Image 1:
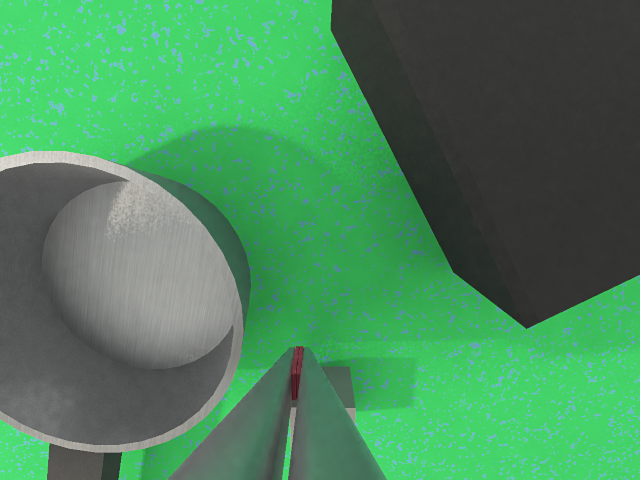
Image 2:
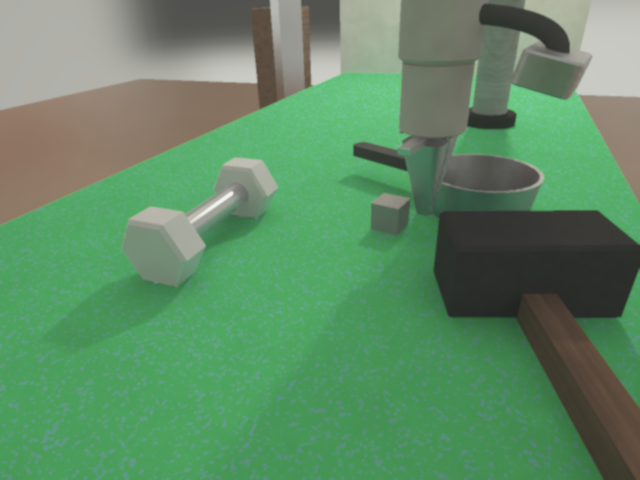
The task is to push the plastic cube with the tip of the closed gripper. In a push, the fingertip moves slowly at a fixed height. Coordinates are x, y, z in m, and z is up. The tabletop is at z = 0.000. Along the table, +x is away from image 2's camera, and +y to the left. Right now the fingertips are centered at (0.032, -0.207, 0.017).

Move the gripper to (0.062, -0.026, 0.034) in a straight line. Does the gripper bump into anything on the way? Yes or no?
Yes
